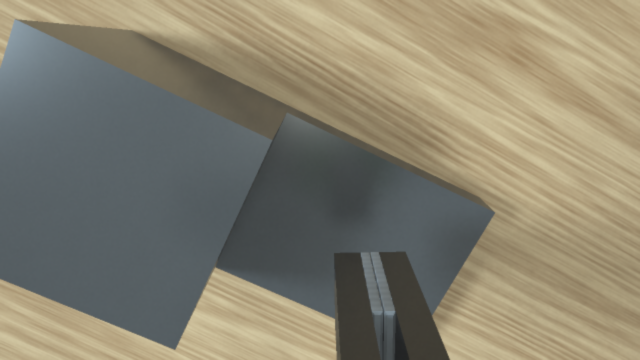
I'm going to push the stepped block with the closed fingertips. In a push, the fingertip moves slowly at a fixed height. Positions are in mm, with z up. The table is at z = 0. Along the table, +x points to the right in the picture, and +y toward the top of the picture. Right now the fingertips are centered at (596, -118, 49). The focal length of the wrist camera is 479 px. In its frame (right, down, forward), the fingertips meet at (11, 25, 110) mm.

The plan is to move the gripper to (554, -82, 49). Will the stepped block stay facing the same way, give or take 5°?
No
